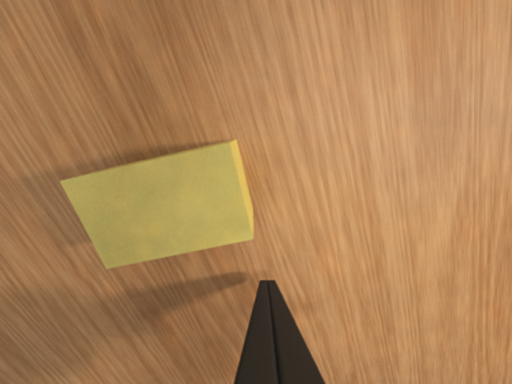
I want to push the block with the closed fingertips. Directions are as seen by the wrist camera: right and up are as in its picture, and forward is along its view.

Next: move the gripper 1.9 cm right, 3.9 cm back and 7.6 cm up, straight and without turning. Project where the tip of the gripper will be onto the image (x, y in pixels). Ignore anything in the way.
(310, 166)

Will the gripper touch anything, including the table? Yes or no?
No
